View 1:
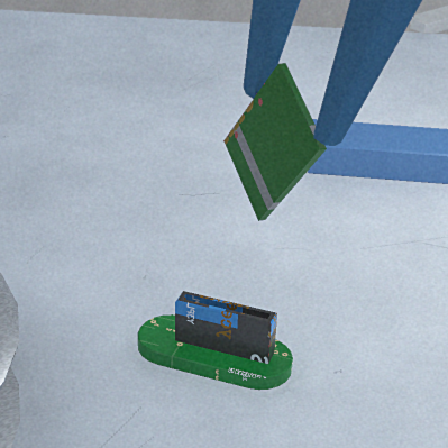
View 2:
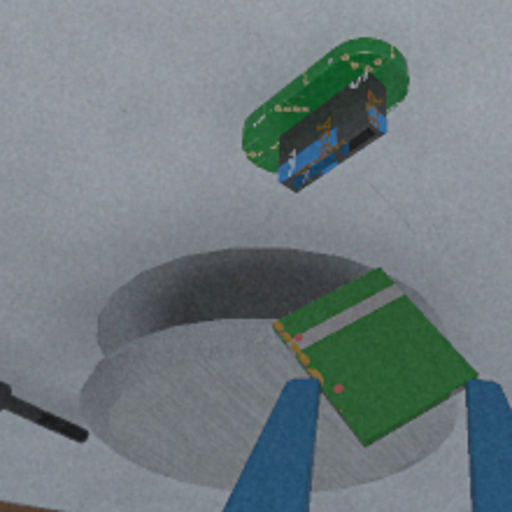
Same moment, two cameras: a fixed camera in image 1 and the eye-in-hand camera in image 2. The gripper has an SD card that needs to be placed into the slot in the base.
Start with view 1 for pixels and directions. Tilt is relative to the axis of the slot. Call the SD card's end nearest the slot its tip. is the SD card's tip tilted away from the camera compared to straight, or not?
yes

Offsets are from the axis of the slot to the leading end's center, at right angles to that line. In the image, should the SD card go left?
Yes

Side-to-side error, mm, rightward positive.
3 mm

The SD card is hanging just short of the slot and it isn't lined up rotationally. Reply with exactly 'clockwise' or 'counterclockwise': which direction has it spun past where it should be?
clockwise

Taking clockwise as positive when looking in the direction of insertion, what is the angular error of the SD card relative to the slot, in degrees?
41°

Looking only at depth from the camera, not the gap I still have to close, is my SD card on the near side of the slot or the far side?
It's on the far side.
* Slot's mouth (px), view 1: (226, 306)
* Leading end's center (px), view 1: (243, 180)
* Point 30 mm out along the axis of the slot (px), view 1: (230, 210)
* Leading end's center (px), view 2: (326, 297)
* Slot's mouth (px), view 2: (330, 159)
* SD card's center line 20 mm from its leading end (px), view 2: (384, 365)
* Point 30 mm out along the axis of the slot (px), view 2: (330, 275)
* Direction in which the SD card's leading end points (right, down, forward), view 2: [-0.54, -0.67, 0.51]
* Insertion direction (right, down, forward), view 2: [-0.02, -0.89, 0.46]
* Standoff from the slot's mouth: 38 mm
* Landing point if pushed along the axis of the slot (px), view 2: (327, 147)
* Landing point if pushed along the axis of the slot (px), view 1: (237, 301)
